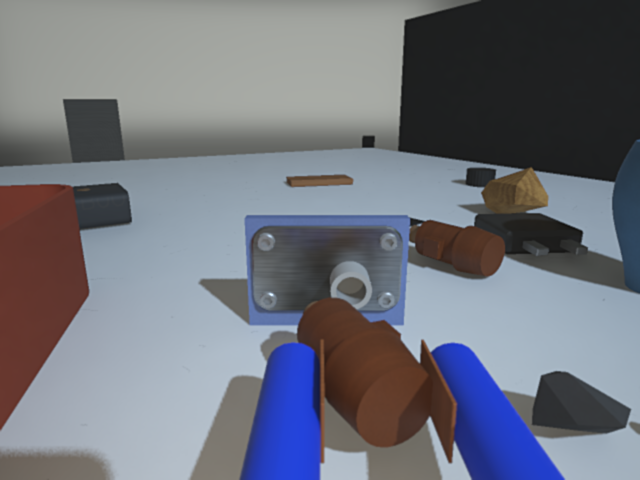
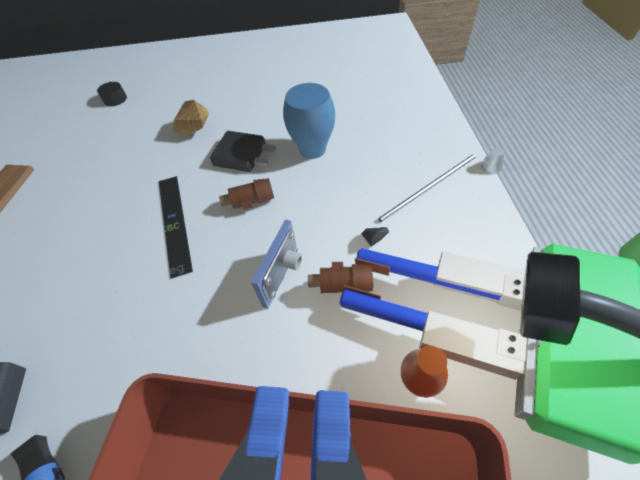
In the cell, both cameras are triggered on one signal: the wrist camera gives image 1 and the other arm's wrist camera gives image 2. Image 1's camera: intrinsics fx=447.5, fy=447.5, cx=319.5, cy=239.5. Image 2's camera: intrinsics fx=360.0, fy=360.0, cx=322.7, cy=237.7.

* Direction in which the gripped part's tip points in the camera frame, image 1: [-0.37, -0.26, 0.89]
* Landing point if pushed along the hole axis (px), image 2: (293, 276)
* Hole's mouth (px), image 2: (298, 262)
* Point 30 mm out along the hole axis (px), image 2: (334, 272)
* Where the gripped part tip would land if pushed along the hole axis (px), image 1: (316, 298)
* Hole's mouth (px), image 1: (351, 291)

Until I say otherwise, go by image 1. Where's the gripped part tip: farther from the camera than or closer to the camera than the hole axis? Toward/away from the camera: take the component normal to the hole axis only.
Farther

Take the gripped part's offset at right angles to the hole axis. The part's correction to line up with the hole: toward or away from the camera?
Toward
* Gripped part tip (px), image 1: (316, 315)
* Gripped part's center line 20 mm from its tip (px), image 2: (333, 279)

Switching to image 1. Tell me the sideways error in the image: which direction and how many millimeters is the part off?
Left, 12.0 mm

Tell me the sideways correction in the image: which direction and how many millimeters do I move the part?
Right, 12.0 mm
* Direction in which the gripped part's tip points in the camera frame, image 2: [-1.00, 0.04, 0.04]
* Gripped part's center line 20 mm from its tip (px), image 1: (342, 344)
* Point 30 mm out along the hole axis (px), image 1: (358, 334)

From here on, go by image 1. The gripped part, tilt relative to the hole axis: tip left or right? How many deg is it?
21.4° left

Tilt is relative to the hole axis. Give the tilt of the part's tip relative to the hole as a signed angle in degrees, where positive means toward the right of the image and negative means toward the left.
-21.4°
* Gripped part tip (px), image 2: (308, 280)
